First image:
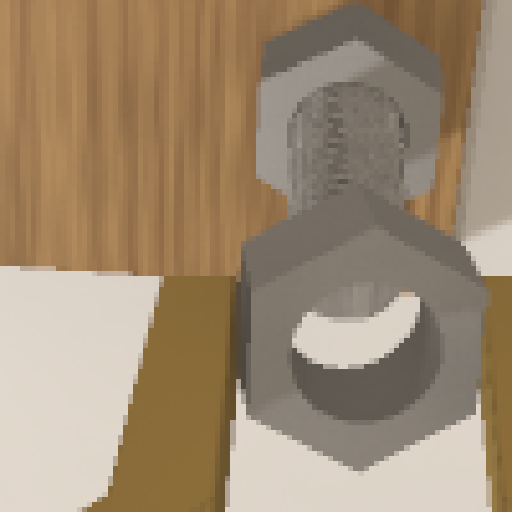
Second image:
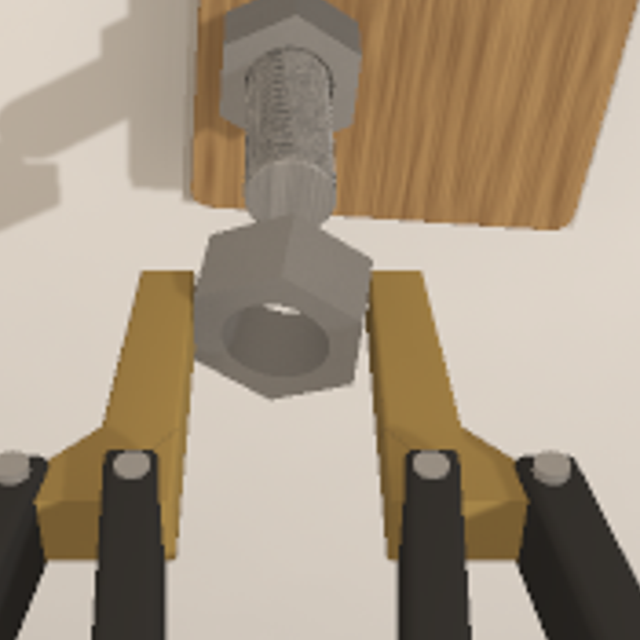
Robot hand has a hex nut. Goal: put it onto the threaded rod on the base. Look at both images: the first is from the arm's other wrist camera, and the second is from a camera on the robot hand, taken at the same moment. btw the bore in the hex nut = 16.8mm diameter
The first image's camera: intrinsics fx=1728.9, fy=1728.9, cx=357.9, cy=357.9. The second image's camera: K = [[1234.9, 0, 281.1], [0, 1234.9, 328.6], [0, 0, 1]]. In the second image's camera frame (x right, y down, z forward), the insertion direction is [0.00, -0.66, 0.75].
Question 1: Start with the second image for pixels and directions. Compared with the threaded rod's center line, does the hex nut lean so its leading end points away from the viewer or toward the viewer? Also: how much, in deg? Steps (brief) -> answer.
If it were straight, the hex nut would be seen about 39° from end-on
It's seen about 47° from end-on
Its back end leans 47 - 39 = 8° away from the viewer, so its leading end points toward the viewer
So: Toward, 8°
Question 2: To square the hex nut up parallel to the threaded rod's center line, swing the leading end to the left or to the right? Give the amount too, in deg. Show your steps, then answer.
Leading end at [288, 277]
10 mm back along its center line: [278, 324]
If it were straight, that would be at [288, 318]
The difference has a component of 9.8 px to the left
At about 6.48 px/mm, that's 9.8 / 6.48 = 1.5 mm
Its back end leans asin(1.5 / 10) = 9° that way, so its leading end points to the right
So: Left, 9°
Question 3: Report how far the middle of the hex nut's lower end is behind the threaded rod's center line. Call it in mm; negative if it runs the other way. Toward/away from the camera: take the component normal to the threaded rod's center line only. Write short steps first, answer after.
The second image: leading end at [288, 277], threaded rod at [290, 199]
The first image: leading end at [348, 302], threaded rod at [346, 270]
Let g be the gap along the axis, d the offset away from the second image's camera, and s the offset to the right in the second image
s ≈ -0.4 mm
In the second image it looks 12.5 mm out along the axis: 0.58 g + 0.81 d = 12.5
In the first image it looks 3.6 mm out along the axis: 0.52 g - 0.85 d + 0.02 s = 3.6
Solving: g = 14.8 mm, d = 4.8 mm
So: 4.8
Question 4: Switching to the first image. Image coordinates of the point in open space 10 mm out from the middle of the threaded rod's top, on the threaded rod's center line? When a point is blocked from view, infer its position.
[346, 314]
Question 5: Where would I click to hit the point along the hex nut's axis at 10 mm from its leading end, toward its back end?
[362, 339]
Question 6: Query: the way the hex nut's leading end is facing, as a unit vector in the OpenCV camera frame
[-0.15, -0.44, 0.89]
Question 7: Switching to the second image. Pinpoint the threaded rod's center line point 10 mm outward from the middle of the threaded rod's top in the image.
[290, 235]
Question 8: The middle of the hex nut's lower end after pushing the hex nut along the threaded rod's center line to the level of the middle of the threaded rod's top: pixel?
[288, 222]
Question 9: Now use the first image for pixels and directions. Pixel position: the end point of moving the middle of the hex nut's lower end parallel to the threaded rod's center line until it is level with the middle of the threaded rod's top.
[349, 237]
